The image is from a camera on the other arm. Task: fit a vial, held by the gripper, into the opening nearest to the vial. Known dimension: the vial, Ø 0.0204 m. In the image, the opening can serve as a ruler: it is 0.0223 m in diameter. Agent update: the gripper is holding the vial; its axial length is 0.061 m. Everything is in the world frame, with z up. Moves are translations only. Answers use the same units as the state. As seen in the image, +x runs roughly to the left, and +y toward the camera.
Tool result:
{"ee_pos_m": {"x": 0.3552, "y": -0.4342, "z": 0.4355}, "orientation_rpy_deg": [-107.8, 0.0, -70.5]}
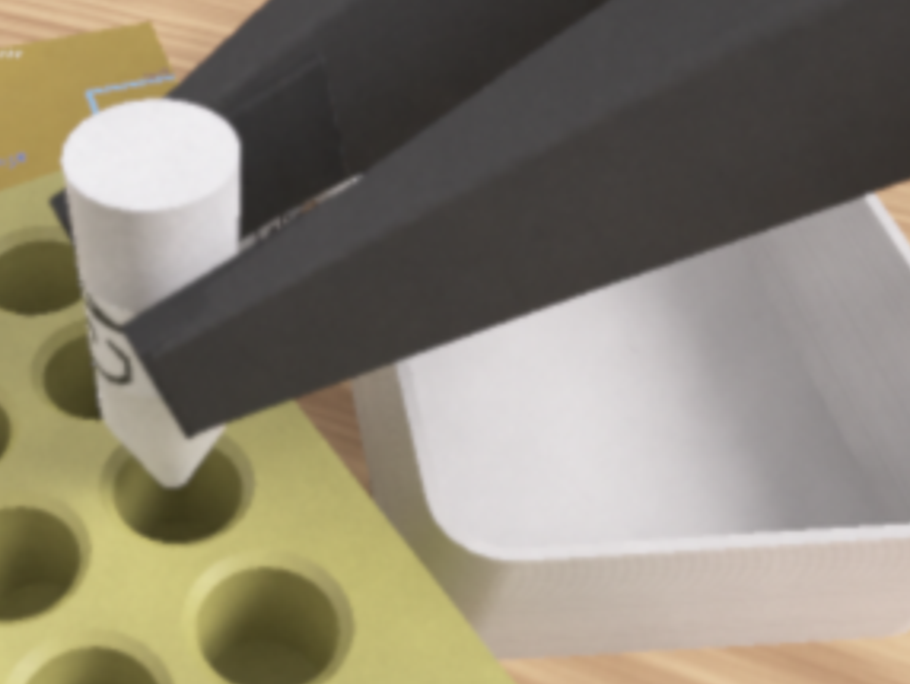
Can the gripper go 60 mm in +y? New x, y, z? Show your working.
Now at {"x": 0.3552, "y": -0.4342, "z": 0.4355}
Move by {"x": 0.0000, "y": 0.0600, "z": 0.0000}
x: 0.3552 + 0.0000 = 0.3552
y: -0.4342 + 0.0600 = -0.3742
z: 0.4355 + 0.0000 = 0.4355
=> {"x": 0.3552, "y": -0.3742, "z": 0.4355}
